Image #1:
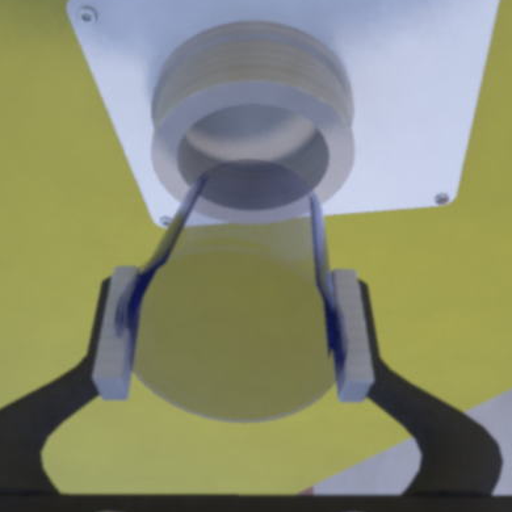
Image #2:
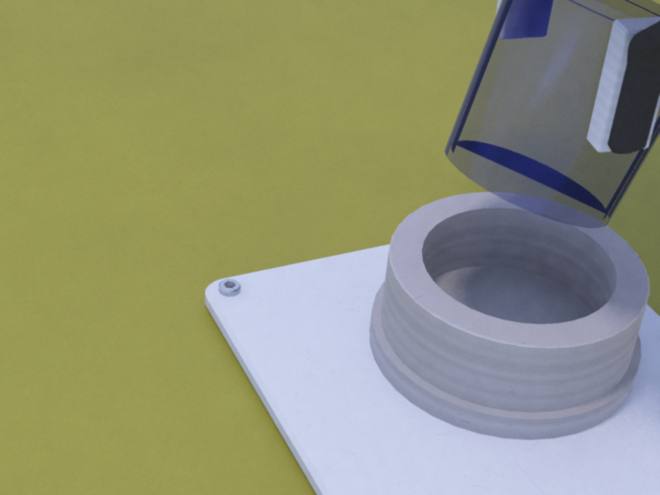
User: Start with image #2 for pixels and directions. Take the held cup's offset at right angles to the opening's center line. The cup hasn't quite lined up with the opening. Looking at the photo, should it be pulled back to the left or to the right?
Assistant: It should be pulled back to the right.
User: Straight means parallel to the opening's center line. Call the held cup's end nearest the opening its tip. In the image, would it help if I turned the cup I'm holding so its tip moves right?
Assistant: Yes
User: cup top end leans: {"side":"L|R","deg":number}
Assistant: {"side":"R","deg":13.5}
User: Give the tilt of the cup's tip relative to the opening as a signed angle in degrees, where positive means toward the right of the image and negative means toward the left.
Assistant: -13.5°
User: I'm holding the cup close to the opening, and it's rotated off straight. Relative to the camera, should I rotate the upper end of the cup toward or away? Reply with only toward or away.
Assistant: toward
